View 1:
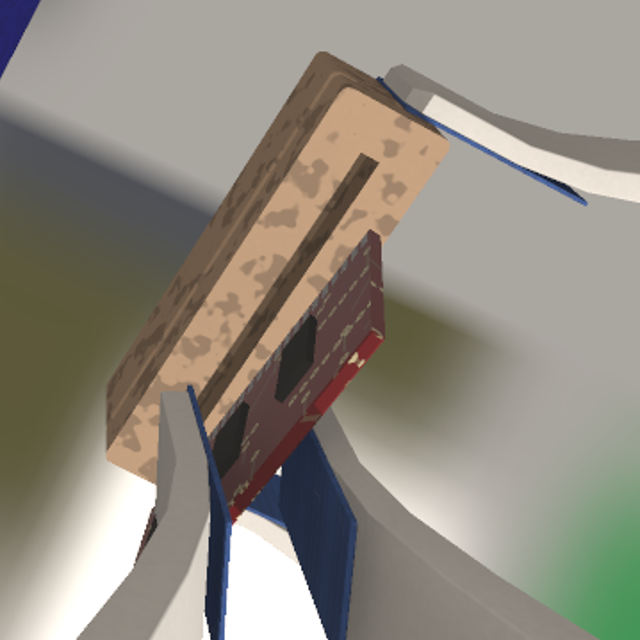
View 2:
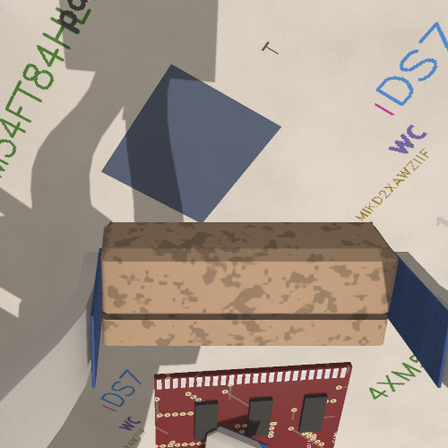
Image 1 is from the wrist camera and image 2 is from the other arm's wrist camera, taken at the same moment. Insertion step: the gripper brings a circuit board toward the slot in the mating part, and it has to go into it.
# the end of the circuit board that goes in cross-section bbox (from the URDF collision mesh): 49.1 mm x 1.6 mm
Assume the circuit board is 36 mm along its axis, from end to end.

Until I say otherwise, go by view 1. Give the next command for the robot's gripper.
Swing the circuit board's back end 9 degrees right and 6 degrees to the far side, pivoting on its leading end. Twist it 3 degrees counterclockwise, as seen from its back end. Move the circuit board 3.4 mm right and 3.0 mm to the near side. Then push it straight in.
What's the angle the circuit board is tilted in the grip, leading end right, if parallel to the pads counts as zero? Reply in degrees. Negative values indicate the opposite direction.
14
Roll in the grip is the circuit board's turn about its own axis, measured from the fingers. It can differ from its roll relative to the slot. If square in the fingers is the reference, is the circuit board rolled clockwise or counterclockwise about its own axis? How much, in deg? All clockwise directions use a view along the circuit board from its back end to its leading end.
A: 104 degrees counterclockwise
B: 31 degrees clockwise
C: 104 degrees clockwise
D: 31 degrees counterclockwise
B
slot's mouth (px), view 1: (268,309)
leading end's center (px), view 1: (259,379)
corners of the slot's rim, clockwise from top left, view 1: (361,152), (379,162), (184,452), (166,443)
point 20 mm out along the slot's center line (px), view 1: (286,374)
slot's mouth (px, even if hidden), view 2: (238,323)
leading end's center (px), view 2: (253,370)
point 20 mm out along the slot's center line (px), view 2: (233,390)
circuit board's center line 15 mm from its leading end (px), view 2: (249,408)
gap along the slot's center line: 13.9 mm
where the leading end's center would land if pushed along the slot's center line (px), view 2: (257,323)
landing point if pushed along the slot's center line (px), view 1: (249,334)
